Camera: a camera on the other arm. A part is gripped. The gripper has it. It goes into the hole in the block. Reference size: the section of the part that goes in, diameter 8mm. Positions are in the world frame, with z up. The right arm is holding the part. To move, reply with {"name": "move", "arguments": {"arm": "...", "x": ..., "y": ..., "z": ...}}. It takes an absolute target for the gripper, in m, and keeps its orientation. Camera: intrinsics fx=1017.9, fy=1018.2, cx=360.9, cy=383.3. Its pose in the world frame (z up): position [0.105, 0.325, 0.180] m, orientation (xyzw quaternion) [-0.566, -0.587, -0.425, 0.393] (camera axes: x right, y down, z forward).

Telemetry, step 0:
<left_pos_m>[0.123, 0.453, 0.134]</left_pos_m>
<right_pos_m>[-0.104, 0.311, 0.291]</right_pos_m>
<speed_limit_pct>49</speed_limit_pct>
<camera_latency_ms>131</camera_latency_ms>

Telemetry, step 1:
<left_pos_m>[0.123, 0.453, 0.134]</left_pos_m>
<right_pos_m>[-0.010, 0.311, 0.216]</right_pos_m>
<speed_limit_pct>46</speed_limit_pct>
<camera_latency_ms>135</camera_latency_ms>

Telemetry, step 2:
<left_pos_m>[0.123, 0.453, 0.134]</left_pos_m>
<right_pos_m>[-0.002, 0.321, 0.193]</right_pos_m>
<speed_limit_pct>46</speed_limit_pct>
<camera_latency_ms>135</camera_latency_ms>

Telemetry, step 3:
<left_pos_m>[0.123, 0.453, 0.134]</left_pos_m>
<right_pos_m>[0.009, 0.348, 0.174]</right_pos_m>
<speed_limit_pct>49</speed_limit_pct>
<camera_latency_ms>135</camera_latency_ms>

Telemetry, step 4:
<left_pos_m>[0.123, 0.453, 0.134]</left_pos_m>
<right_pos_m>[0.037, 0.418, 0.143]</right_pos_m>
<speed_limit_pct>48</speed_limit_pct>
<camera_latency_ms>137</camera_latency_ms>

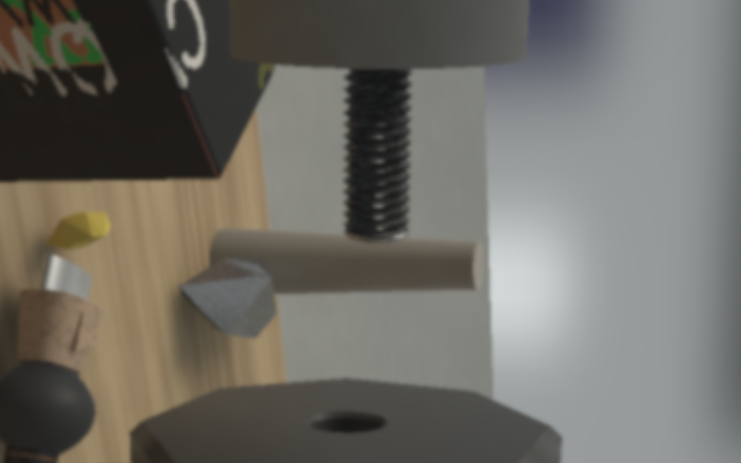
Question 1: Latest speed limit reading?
48%

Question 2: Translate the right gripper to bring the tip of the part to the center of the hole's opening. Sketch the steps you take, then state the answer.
Now at [0.037, 0.418, 0.143]
Move by [0.023, 0.004, -0.004]
x: 0.037 + 0.023 = 0.060
y: 0.418 + 0.004 = 0.422
z: 0.143 - 0.004 = 0.139
=> {"name": "move", "arguments": {"arm": "right", "x": 0.060, "y": 0.422, "z": 0.139}}

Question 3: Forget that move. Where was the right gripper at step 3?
[0.009, 0.348, 0.174]
